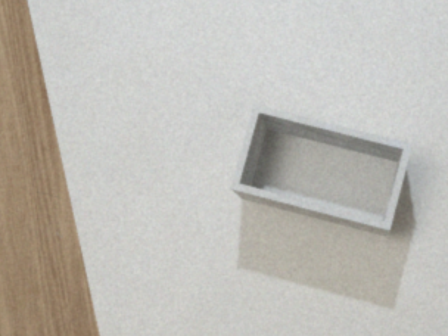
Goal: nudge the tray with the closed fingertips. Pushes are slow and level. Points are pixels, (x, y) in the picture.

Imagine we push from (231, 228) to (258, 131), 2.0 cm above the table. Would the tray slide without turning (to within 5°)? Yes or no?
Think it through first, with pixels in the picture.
In the picture, it goes mostly up.
The center of mass is at (322, 174).
The push's line passes left of the center of mass.
Pushing up, left of the center of mass, turns it clockwise.
Answer: No
